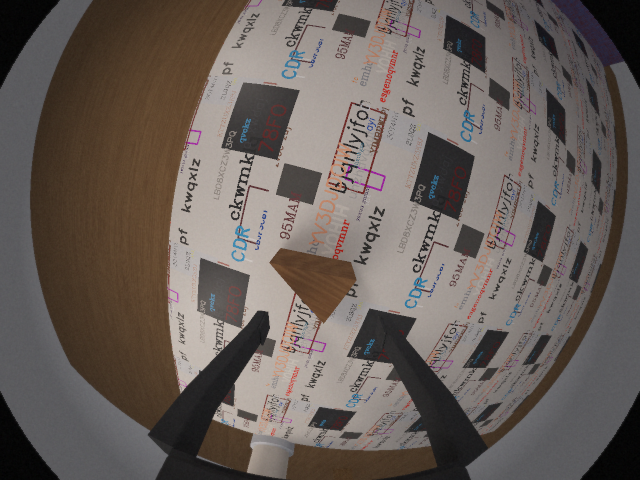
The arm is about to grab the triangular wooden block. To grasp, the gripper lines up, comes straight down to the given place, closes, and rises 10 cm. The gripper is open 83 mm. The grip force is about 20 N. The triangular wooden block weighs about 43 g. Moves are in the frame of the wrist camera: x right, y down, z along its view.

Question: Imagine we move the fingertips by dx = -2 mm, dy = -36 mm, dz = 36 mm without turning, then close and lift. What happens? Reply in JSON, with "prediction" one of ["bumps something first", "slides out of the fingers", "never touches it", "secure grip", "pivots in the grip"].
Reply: {"prediction": "secure grip"}

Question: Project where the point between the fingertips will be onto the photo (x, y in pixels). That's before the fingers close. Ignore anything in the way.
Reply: (320, 270)

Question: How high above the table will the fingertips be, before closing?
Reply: 20 mm

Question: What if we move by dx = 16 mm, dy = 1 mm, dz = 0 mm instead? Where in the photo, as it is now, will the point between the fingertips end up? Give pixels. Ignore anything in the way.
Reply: (343, 323)

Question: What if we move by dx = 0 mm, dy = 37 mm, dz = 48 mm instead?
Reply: (322, 339)

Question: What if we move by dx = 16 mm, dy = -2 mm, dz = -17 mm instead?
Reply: (346, 329)
